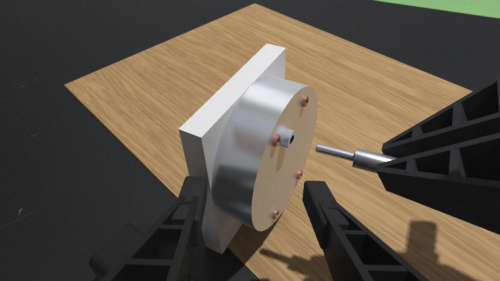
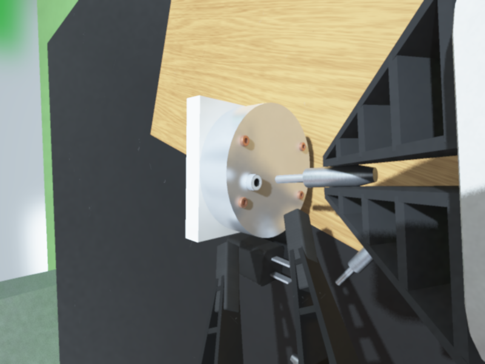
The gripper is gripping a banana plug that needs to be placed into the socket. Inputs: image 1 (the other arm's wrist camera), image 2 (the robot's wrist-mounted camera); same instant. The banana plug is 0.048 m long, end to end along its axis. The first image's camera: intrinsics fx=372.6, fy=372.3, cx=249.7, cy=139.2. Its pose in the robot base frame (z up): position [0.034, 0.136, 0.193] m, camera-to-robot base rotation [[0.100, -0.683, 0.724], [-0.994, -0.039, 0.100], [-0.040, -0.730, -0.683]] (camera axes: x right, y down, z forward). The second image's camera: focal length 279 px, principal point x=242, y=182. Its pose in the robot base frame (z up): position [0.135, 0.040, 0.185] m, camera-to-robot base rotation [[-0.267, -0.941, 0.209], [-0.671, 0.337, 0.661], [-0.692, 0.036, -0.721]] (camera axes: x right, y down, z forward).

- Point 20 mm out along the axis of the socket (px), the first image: x=332, y=153
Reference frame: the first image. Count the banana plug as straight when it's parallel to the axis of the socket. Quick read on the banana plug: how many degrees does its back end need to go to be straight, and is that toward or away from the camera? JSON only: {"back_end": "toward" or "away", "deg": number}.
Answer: {"back_end": "toward", "deg": 3.9}
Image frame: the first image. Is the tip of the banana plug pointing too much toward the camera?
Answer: Yes
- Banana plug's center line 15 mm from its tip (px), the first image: x=348, y=155
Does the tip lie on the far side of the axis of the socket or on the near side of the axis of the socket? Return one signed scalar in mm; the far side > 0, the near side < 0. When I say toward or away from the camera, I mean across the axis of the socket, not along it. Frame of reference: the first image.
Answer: +3
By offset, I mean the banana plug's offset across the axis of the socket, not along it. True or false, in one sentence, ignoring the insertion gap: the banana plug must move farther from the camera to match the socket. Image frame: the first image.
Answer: False, it must not move farther from the camera.
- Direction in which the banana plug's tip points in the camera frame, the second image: [-0.72, 0.03, 0.70]
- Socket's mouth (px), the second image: x=256, y=182
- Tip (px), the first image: x=316, y=147
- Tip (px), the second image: x=276, y=179
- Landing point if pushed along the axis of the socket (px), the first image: x=293, y=140
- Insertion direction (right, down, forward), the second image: [-0.72, -0.07, 0.69]
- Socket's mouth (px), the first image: x=291, y=139
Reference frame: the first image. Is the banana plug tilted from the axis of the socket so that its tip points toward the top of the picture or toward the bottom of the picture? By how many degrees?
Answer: 4.4° down
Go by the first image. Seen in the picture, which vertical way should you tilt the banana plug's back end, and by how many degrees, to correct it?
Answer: Down, 4.4°
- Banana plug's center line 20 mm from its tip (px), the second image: x=311, y=177
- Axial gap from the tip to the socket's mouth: 12 mm
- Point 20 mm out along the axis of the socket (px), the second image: x=288, y=185
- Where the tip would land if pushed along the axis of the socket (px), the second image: x=259, y=178
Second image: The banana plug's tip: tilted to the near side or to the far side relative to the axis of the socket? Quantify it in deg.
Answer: 0.8° to the far side
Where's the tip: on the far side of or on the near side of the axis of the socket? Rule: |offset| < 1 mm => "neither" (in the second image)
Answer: Far side
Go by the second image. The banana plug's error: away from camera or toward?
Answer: Away from the camera.
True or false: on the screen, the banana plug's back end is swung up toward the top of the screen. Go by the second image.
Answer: True
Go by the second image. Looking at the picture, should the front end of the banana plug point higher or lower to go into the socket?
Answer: higher
